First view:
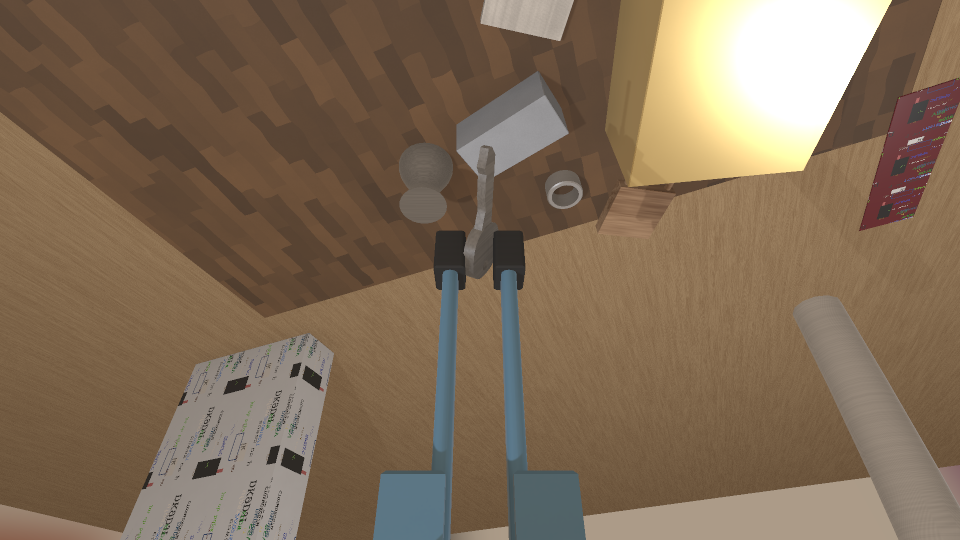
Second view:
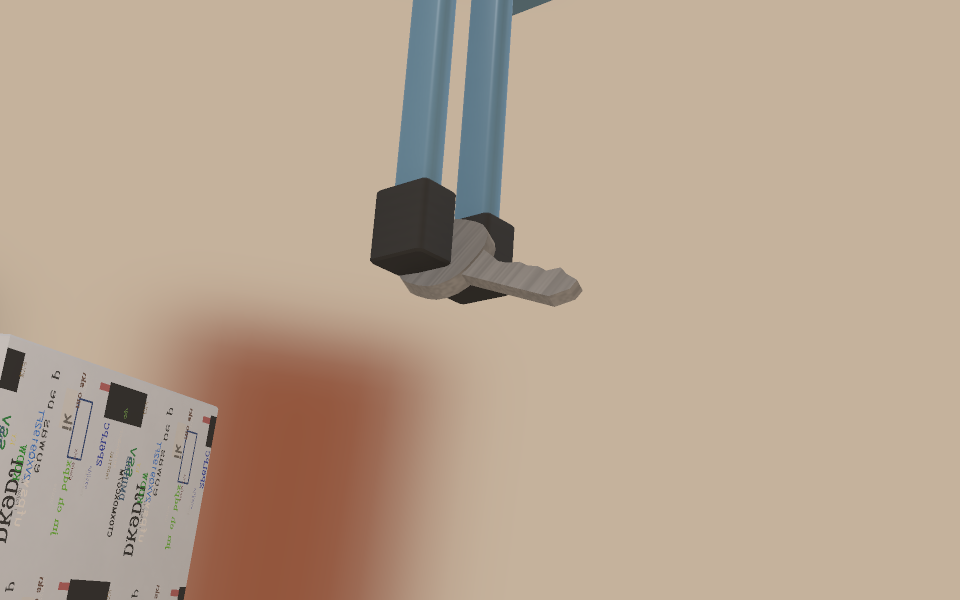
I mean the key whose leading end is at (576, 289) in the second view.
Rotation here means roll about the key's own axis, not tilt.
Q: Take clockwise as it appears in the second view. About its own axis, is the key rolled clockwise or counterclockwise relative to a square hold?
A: clockwise
